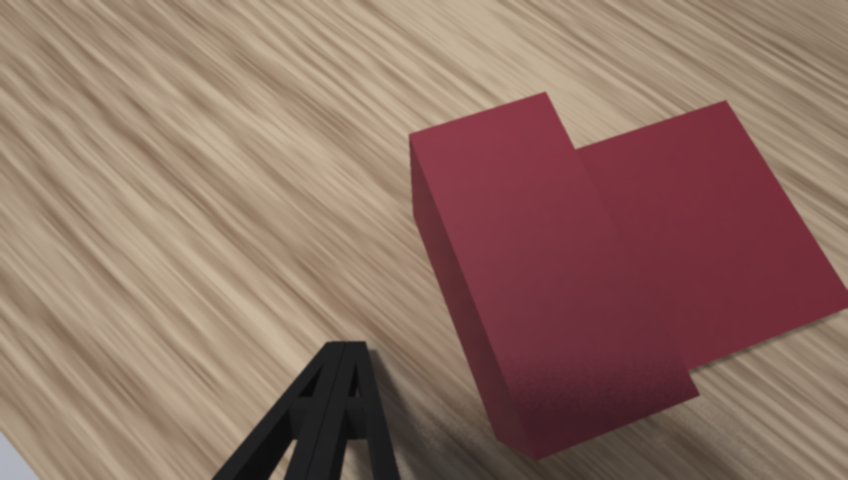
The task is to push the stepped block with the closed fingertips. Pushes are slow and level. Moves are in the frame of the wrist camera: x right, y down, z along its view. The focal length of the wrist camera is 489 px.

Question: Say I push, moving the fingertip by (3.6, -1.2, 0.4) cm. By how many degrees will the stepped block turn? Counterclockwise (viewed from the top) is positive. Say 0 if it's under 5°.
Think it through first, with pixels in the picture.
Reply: The push goes from (346, 351) to (502, 297).
In the picture, it goes mostly right.
The center of mass is at (574, 266). Projected to the push's height, it's at (563, 276).
The push's line passes through the center of mass.
Pushing right, through the center of mass, slides it with almost no turn.
Answer: 0
